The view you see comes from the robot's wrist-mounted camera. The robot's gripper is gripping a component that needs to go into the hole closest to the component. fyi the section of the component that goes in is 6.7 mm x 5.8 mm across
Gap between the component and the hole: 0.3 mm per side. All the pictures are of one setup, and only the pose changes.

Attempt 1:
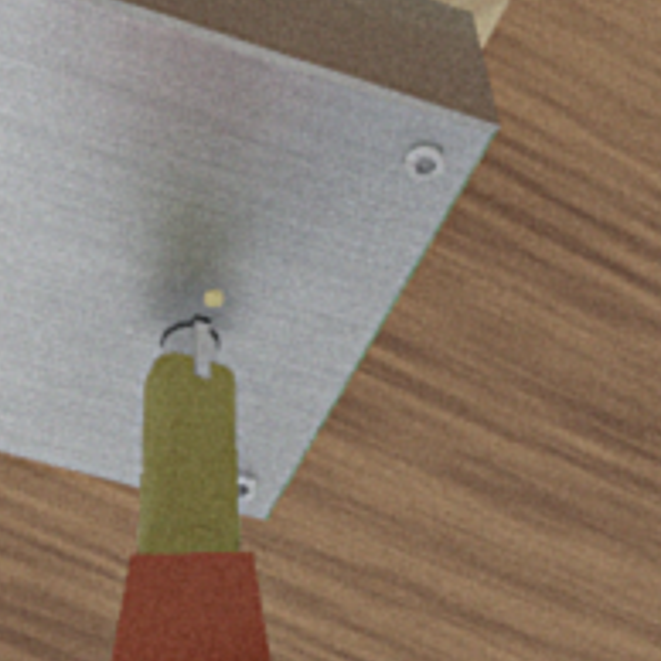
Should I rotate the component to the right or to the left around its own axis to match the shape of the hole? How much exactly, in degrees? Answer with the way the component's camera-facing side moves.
0 degrees
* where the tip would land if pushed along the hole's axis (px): (189, 344)
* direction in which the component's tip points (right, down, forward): [0.00, -0.65, 0.76]

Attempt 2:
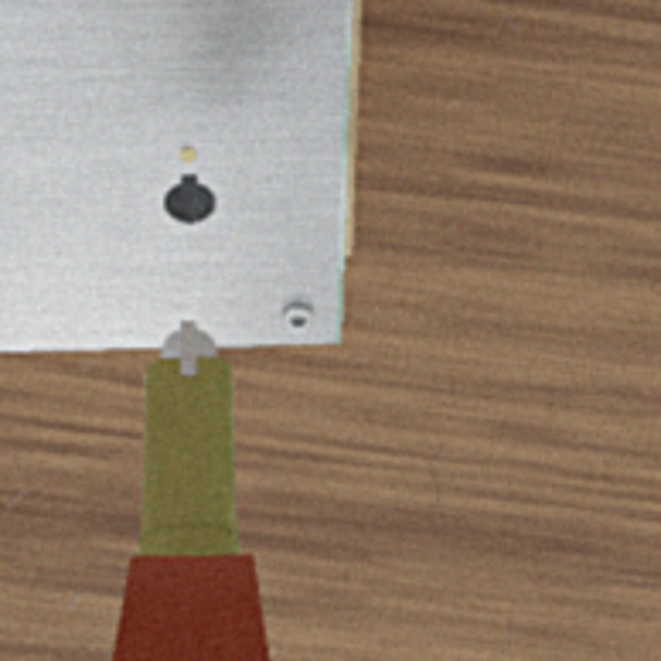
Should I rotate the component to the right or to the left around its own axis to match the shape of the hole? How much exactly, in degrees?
0 degrees
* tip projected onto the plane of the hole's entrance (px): (189, 202)
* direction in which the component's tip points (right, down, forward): [0.00, -0.65, 0.76]

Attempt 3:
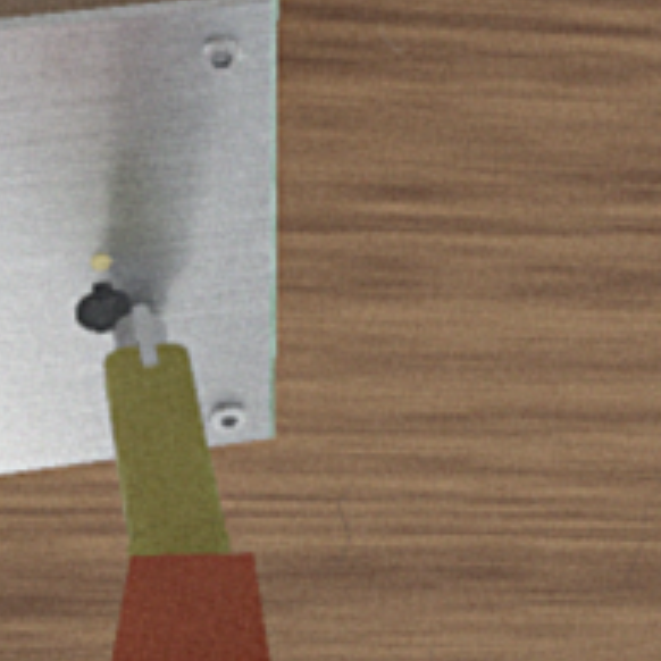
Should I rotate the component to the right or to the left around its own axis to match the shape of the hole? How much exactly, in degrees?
2 degrees left
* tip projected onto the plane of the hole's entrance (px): (137, 319)
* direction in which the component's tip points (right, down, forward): [-0.15, -0.69, 0.71]

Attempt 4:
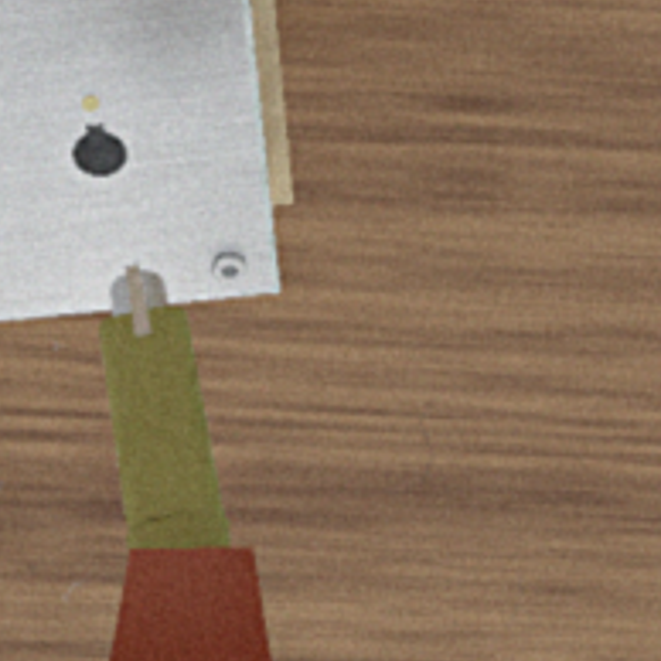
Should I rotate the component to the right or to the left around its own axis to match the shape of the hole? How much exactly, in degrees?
2 degrees right
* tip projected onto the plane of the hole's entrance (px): (137, 157)
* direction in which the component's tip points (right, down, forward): [-0.15, -0.80, 0.58]

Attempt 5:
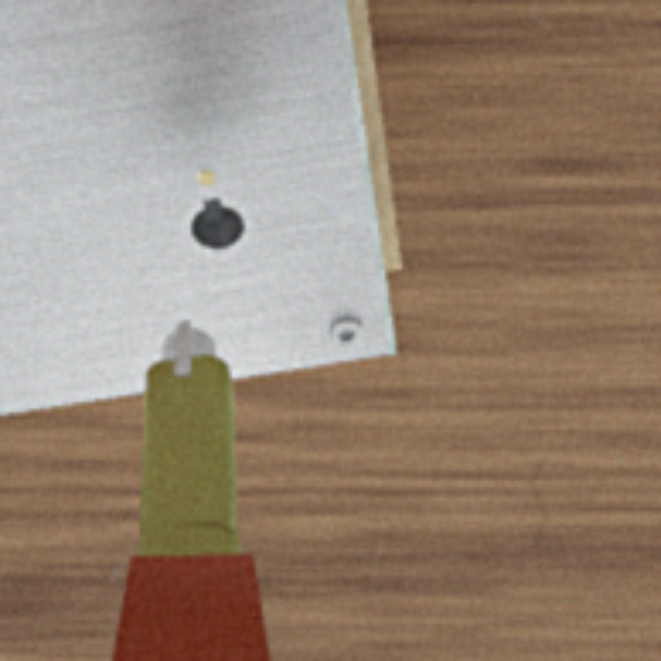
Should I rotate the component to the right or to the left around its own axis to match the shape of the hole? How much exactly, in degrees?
1 degree left
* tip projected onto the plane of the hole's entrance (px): (186, 233)
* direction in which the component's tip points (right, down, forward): [0.00, -0.65, 0.76]

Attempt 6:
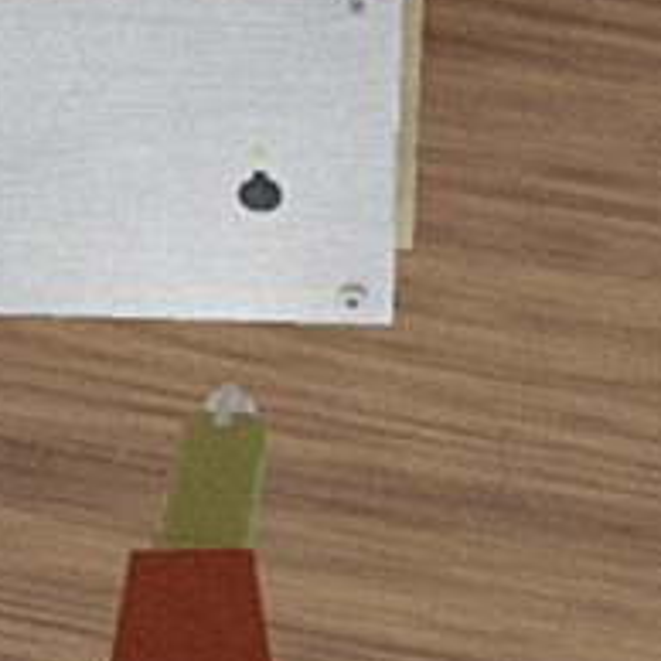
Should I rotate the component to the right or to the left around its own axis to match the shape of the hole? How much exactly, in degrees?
1 degree left
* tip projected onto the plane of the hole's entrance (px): (265, 134)
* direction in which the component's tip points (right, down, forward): [0.12, -0.46, 0.88]

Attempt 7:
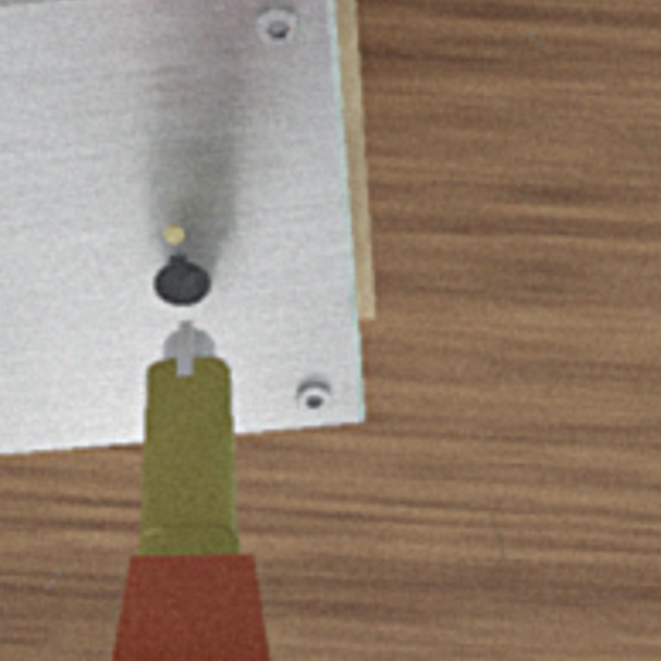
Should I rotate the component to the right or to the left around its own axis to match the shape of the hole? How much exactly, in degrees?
0 degrees
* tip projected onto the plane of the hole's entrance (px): (189, 317)
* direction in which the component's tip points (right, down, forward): [0.00, -0.65, 0.76]

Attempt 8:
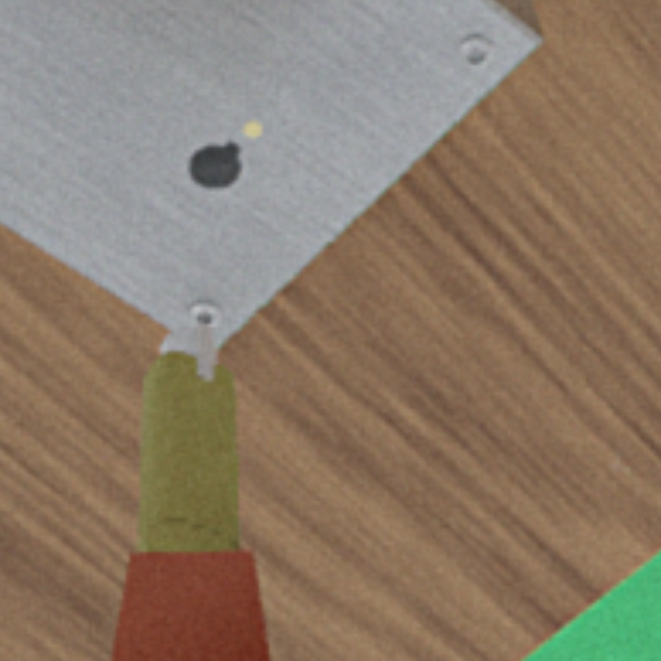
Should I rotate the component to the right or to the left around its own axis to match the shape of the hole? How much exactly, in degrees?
12 degrees right
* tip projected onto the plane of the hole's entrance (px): (191, 194)
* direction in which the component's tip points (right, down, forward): [0.00, -0.65, 0.76]
